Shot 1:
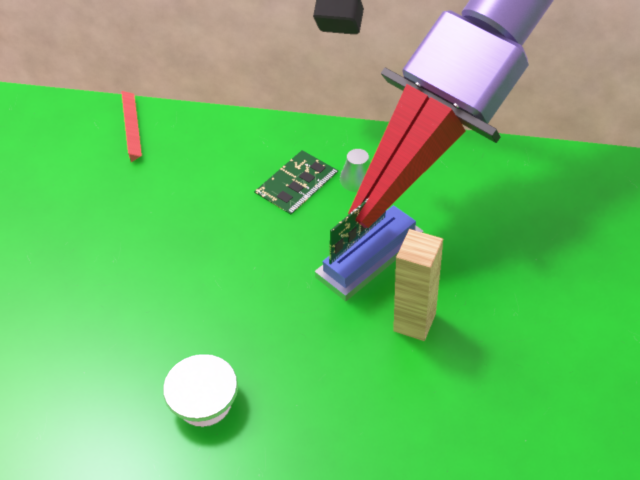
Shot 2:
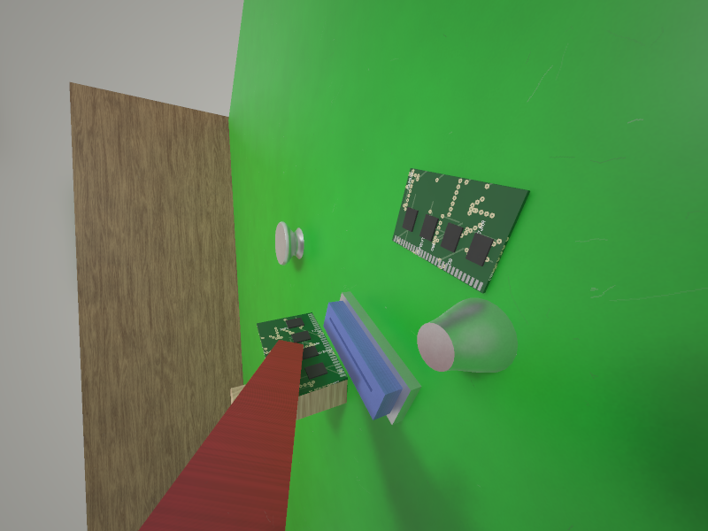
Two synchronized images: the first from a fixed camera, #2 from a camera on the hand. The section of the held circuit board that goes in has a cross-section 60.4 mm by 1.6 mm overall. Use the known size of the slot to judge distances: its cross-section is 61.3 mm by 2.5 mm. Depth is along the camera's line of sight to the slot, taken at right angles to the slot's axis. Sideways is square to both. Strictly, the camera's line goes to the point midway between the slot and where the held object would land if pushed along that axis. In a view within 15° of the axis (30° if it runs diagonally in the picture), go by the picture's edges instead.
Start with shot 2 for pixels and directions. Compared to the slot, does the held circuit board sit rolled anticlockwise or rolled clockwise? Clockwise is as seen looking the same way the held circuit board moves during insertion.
anticlockwise

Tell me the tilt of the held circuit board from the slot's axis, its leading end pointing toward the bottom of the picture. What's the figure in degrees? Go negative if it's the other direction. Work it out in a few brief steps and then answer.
Leading end at (327, 341)
30 mm back along its center line: (282, 353)
If it were straight, that would be at (282, 350)
The difference has a component of 2.3 px toward the bottom of the picture
At about 1.72 px/mm, that's 2.3 / 1.72 = 1.3 mm
Its back end leans asin(1.3 / 30) = 2° that way, so its leading end points toward the top of the picture
Final answer: -2

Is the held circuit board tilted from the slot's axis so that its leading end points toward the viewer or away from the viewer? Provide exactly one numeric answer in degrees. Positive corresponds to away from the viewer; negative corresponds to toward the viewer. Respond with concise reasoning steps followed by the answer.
If it were straight, the held circuit board would be seen about 67° from end-on
It's seen about 70° from end-on
Its back end leans 70 - 67 = 3° away from the viewer, so its leading end points toward the viewer
Final answer: -3

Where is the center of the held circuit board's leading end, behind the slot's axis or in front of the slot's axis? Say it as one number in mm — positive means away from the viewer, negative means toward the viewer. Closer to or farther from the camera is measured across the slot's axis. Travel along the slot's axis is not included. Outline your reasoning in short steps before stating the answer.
Shot 2: leading end at (327, 341), slot at (347, 349)
Shot 1: leading end at (357, 240), slot at (366, 239)
Let g be the gap along the axis, d the offset away from shot 2's camera, and s the offset downward in shot 2
s ≈ -7.8 mm
In shot 2 it looks 12.0 mm out along the axis: 0.89 g + 0.45 d + 0.01 s = 12.0
In shot 1 it looks -0.3 mm out along the axis: 0.64 g - 0.76 d + 0.1 s = -0.3
Solving: g = 9.7 mm, d = 7.6 mm
Final answer: 7.6
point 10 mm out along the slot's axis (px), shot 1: (366, 231)
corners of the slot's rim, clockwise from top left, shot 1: (336, 261), (393, 216), (395, 218), (339, 263)
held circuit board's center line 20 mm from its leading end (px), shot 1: (358, 223)
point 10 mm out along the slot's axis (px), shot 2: (334, 352)
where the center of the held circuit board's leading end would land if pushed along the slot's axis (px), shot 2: (340, 338)
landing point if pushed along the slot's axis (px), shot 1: (357, 248)

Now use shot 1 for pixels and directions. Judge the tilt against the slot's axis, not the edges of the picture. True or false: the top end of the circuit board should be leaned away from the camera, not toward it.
True

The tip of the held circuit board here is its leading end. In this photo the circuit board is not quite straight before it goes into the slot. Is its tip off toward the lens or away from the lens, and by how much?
Away from the lens, 3°

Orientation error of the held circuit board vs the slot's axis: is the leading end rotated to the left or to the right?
left

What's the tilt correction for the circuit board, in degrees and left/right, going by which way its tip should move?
3° right

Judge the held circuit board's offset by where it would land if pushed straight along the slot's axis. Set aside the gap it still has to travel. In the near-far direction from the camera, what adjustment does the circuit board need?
Move it farther from the camera.

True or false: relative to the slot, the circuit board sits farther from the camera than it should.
False
